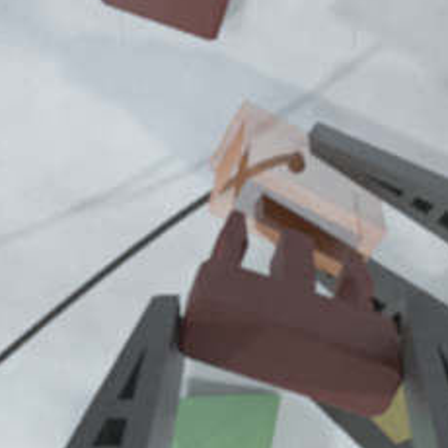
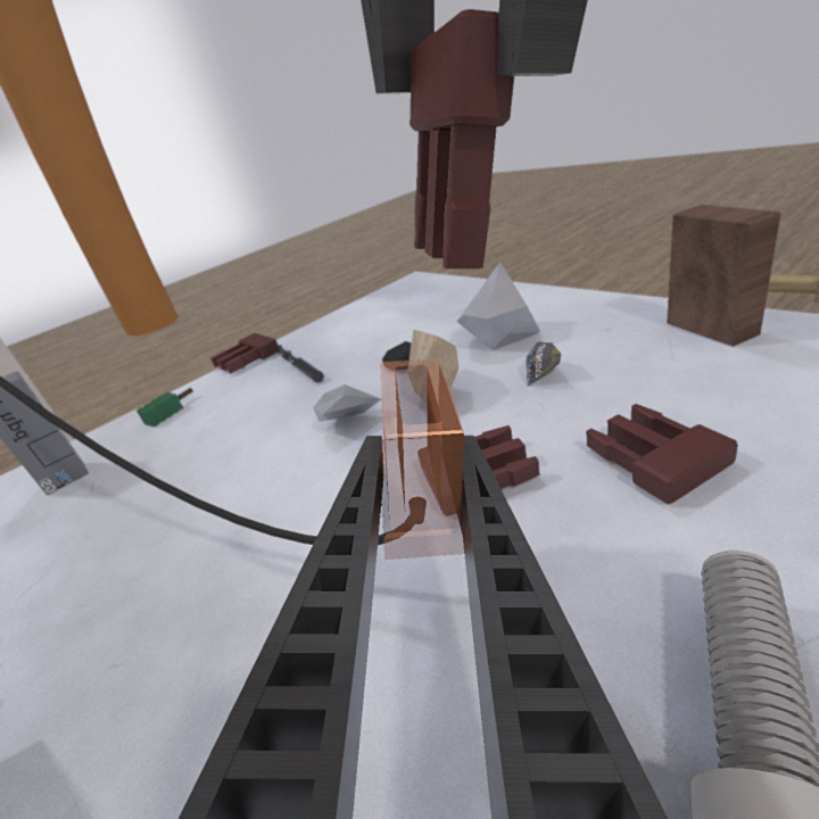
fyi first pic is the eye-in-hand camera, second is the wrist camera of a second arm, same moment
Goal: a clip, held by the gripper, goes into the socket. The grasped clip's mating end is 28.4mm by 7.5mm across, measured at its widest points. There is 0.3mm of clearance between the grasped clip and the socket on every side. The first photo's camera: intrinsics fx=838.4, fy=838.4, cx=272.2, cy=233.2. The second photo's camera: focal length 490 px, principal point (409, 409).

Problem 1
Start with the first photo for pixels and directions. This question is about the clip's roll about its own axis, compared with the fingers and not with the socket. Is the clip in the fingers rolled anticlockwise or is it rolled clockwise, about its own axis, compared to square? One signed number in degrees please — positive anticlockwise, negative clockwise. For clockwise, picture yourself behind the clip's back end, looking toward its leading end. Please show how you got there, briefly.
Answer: Across its leading end, its midline runs from (224, 225) to (355, 271)
Square in the fingers, that would run from (220, 249) to (361, 248)
So it's rolled about 21° clockwise
=> -21

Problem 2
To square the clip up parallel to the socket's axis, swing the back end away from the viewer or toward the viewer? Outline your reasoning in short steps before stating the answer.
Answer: If it were straight, the clip would be seen about 28° from end-on
It's seen about 25° from end-on
Its back end leans 28 - 25 = 3° toward the viewer, so its leading end points away from the viewer
=> Away

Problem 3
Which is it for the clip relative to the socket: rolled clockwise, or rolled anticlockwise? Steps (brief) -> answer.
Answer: Across its leading end, its midline runs from (224, 225) to (355, 271)
Matched to the socket, that would run from (228, 217) to (351, 279)
So it's rolled about 9° anticlockwise
=> Anticlockwise

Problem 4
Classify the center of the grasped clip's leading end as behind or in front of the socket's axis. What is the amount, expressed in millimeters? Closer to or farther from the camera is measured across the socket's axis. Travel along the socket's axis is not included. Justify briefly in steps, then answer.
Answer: The first photo: leading end at (291, 248), socket at (298, 223)
The second photo: leading end at (445, 256), socket at (416, 391)
Let g be the gap along the axis, d the offset away from the first photo's camera, and s the offset to the right in the first photo
s ≈ -1.5 mm
In the first photo it looks 4.7 mm out along the axis: 0.45 g + 0.89 d + 0.01 s = 4.7
In the second photo it looks 28.3 mm out along the axis: 0.89 g - 0.26 d - 0.37 s = 28.3
Solving: g = 28.5 mm, d = -9.1 mm
=> In front, 9.1 mm

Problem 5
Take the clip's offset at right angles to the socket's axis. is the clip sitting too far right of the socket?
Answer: no
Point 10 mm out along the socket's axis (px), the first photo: (298, 244)
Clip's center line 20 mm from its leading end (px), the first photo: (291, 301)
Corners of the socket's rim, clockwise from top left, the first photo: (248, 177), (365, 237), (345, 266), (230, 208)
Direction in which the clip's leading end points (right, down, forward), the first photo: [0.02, -0.41, 0.91]
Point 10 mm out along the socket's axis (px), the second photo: (415, 350)
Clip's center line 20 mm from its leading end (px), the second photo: (452, 149)
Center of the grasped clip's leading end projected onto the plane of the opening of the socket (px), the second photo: (443, 378)
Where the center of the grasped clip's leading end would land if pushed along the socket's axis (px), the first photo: (290, 185)
